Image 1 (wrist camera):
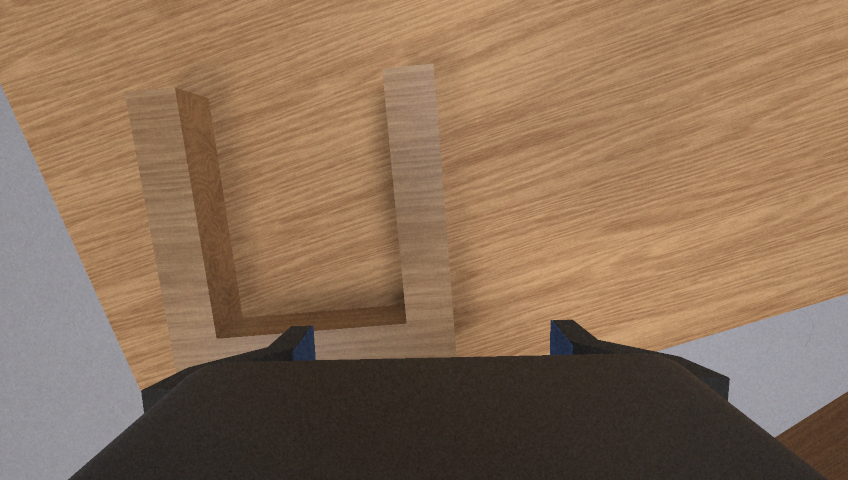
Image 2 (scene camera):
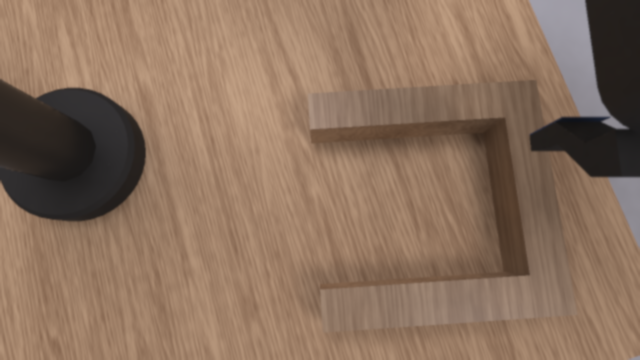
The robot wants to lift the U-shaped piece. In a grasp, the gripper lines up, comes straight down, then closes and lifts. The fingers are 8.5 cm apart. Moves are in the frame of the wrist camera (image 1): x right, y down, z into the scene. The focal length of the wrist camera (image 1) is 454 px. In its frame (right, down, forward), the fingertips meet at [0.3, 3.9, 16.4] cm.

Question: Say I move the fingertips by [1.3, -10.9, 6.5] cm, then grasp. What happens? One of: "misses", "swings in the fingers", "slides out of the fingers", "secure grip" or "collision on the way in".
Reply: secure grip

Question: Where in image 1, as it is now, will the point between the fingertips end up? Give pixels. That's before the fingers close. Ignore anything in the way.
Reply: [456, 100]
